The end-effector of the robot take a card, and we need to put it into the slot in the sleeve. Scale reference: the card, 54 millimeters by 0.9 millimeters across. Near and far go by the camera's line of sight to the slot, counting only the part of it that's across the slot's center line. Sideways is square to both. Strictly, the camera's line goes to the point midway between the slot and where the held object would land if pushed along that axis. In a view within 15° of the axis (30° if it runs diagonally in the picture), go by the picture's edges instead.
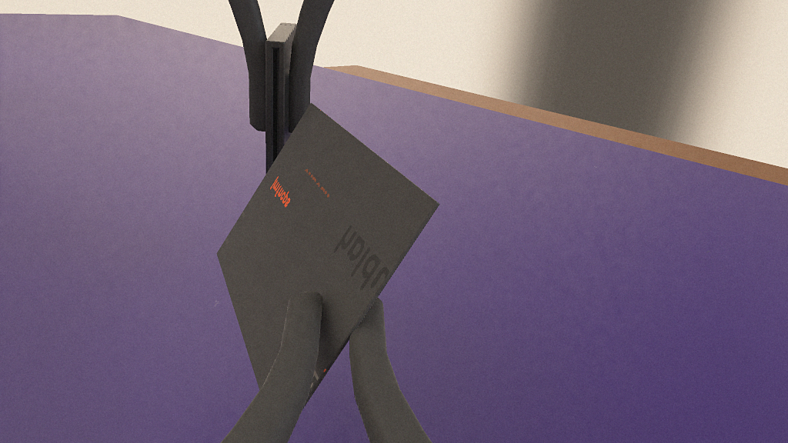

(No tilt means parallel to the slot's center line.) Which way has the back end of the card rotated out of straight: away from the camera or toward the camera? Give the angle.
Toward the camera, 9°

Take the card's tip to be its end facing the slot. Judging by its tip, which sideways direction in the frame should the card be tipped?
Right

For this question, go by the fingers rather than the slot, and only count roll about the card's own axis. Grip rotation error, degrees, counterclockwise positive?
-31°

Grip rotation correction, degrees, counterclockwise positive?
+31°

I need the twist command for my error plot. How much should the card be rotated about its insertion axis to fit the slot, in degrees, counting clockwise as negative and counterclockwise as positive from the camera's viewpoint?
32°

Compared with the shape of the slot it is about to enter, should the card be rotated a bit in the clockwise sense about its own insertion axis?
No

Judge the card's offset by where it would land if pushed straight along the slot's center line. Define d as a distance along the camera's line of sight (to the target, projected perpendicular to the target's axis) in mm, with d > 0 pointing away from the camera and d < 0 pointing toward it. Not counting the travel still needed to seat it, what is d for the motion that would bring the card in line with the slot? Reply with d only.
-10

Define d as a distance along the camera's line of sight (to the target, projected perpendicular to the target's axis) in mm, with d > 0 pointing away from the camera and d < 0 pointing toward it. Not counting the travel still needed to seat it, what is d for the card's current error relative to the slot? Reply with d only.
10
